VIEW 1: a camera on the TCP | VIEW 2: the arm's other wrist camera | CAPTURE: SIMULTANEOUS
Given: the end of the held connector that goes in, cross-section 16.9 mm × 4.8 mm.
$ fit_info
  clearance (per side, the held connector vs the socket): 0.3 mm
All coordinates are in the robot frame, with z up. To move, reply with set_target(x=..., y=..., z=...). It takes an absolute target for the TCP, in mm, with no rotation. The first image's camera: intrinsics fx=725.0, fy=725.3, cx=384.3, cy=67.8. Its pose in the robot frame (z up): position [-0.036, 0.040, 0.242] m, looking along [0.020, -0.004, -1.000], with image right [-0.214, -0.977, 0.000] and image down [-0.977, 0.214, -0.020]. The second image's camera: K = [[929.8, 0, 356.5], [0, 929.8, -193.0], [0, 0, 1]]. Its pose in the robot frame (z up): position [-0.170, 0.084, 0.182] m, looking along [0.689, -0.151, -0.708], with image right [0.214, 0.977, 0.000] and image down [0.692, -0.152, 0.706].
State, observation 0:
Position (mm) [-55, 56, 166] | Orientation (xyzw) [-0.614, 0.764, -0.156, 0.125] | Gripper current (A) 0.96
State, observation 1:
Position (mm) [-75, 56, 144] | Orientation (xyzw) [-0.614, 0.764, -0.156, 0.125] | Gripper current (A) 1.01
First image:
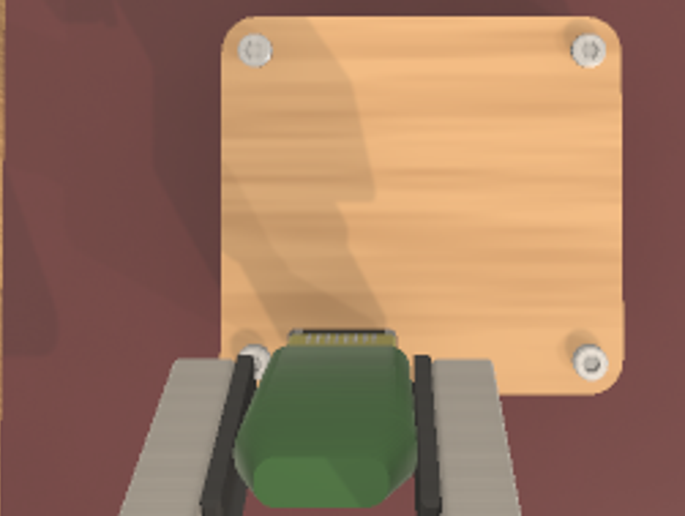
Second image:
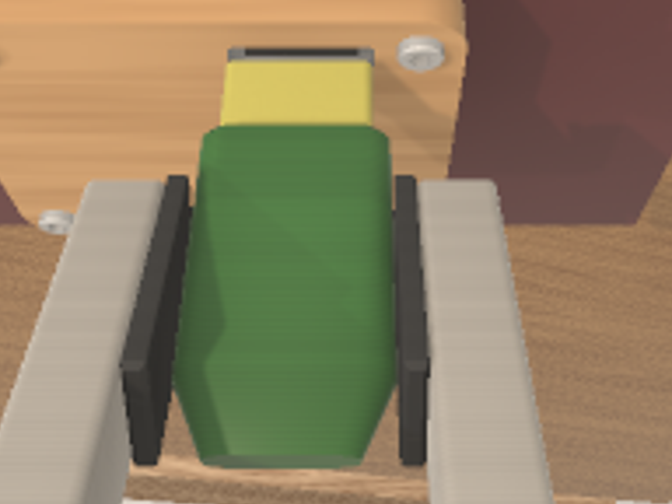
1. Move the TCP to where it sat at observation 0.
set_target(x=-55, y=56, z=166)
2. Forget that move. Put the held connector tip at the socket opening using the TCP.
set_target(x=-75, y=56, z=142)
